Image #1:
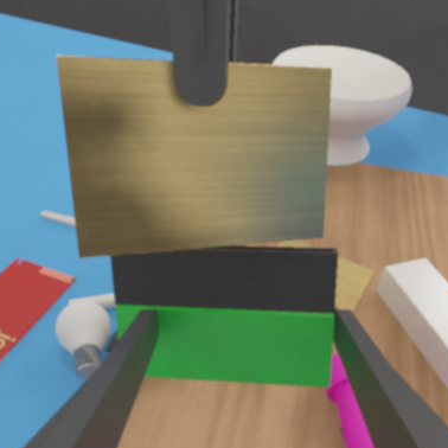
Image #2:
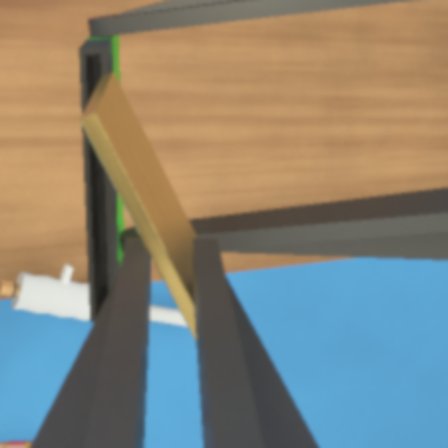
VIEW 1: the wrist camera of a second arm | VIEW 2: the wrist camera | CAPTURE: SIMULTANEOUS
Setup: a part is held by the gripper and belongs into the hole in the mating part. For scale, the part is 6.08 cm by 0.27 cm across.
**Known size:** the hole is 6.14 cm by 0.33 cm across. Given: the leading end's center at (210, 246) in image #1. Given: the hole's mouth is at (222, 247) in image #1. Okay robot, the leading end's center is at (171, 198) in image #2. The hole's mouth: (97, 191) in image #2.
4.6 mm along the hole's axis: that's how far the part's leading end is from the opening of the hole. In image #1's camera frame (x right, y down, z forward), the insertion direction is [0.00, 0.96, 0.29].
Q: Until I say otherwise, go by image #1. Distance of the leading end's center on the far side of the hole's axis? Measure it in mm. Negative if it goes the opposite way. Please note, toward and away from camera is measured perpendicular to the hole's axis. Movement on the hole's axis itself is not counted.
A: -16.0
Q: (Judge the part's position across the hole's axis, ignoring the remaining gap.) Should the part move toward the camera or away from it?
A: away
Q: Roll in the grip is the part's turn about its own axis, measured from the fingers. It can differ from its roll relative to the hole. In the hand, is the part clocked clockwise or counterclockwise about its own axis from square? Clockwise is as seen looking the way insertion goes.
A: Counterclockwise
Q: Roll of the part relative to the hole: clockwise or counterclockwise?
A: Counterclockwise
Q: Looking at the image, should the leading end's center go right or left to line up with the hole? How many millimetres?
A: 3.2 mm right
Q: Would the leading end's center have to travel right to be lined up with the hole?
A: Yes
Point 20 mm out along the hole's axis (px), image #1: (221, 175)
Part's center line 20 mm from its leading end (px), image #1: (208, 162)
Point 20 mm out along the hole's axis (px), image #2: (88, 223)
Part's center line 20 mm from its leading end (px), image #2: (171, 232)
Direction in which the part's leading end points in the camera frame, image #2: [0.02, -0.25, 0.97]
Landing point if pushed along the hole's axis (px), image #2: (171, 192)
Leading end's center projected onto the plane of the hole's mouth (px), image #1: (210, 263)
